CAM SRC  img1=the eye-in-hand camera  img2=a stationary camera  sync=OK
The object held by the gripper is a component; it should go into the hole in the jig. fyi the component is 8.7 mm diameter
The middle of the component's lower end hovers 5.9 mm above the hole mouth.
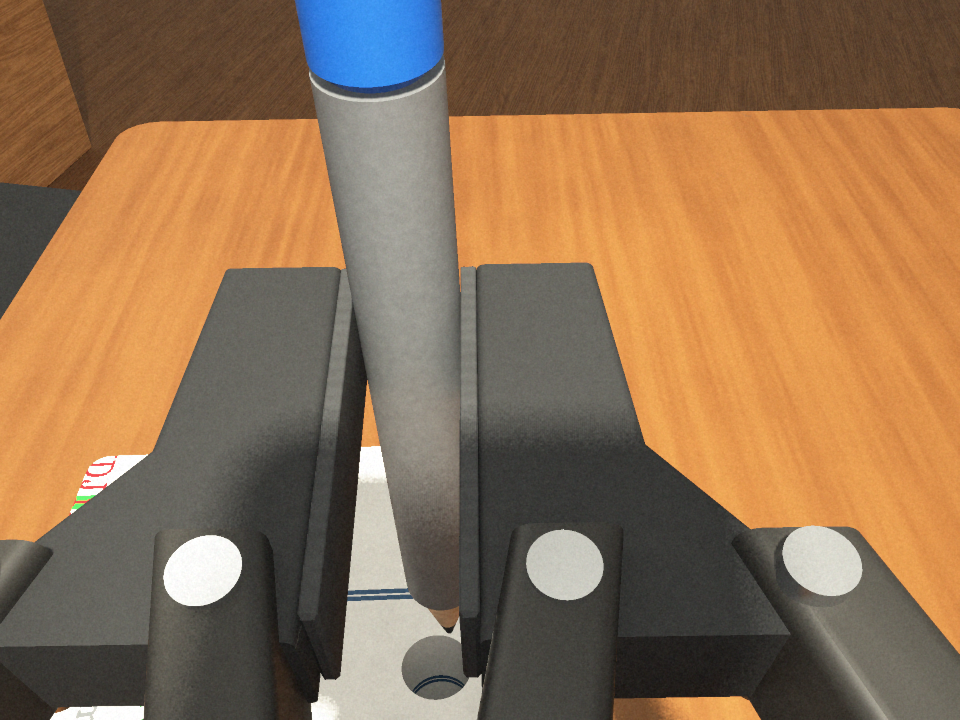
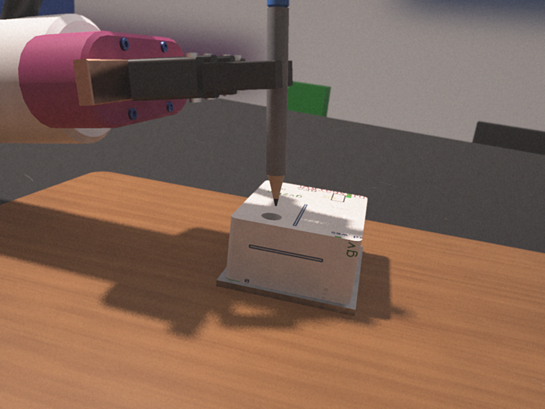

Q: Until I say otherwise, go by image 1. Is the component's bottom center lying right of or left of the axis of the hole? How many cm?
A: 0.21 cm right
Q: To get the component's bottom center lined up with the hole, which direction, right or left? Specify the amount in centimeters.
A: 0.21 cm left
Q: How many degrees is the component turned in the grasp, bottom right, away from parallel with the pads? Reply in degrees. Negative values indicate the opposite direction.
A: 1
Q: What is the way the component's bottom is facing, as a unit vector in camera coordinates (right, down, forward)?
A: [0.03, 0.67, 0.74]
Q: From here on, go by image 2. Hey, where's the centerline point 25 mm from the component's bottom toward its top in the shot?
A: x=276, y=149
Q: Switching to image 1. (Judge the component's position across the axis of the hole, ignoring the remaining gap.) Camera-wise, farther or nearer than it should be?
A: Farther
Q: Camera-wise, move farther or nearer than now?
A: Nearer
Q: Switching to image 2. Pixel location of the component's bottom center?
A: x=275, y=206
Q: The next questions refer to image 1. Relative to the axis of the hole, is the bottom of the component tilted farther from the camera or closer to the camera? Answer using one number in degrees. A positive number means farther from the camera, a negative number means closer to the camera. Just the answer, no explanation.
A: 6
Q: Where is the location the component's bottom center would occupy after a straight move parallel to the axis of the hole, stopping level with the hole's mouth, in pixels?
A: x=450, y=654
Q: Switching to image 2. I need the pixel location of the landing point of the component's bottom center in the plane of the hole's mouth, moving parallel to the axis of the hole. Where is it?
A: x=274, y=218
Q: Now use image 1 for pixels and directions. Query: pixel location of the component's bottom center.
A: x=449, y=630
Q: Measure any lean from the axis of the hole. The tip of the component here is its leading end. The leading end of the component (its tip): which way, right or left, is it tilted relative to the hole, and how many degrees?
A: Right, 2°
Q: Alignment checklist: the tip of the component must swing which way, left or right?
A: left
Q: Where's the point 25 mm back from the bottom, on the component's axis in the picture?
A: x=436, y=529
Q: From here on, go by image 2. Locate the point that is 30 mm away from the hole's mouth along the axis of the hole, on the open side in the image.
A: x=279, y=151
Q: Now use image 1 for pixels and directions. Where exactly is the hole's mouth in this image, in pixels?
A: x=436, y=666
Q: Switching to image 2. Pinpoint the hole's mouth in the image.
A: x=271, y=216
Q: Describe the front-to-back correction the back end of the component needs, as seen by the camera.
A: Leaning toward the camera
